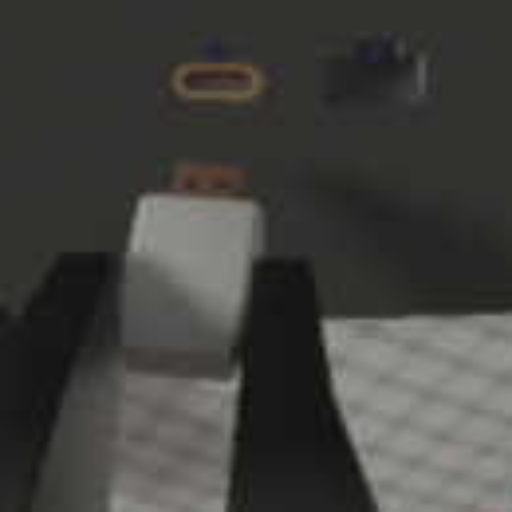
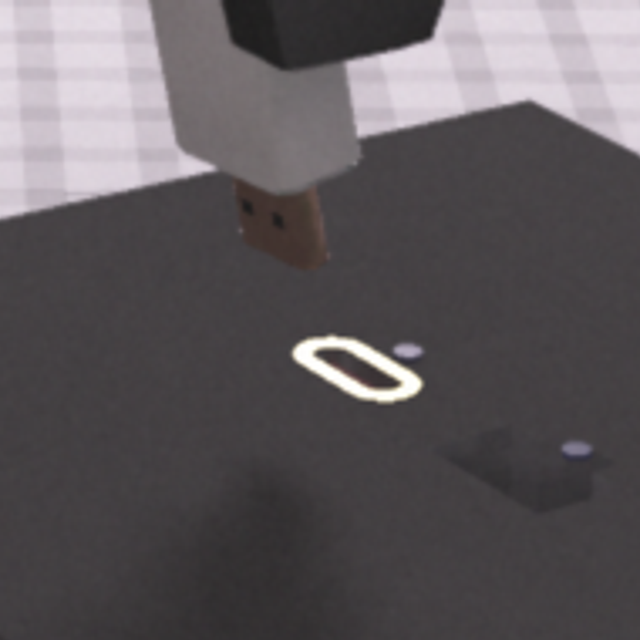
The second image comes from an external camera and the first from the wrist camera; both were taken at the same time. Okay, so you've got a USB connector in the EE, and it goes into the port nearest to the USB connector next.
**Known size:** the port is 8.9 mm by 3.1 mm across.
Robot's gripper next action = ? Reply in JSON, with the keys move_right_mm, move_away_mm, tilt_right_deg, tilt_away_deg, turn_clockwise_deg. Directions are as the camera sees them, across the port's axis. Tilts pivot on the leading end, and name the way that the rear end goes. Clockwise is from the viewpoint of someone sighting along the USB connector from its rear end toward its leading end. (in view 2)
{"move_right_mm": 5.1, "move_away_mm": 3.3, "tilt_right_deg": 11, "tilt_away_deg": 3, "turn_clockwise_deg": 0}

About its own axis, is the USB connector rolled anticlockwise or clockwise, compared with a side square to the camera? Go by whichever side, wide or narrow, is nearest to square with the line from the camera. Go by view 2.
anticlockwise
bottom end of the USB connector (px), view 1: (211, 170)
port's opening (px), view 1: (217, 81)
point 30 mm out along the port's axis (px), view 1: (196, 248)
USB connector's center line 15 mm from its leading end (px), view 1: (193, 271)
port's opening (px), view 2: (356, 369)
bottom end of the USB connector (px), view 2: (286, 252)
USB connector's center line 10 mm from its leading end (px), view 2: (261, 115)
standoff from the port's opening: 0.98 cm
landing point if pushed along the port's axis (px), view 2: (283, 386)
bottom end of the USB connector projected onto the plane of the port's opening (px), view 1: (218, 121)

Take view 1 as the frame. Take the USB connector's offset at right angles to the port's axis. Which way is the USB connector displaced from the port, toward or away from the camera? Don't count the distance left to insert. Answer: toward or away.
away

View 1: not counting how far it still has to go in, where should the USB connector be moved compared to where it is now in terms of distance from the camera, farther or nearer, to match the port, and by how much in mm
nearer, 6.0 mm

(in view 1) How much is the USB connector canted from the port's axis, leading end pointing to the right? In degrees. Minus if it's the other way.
3
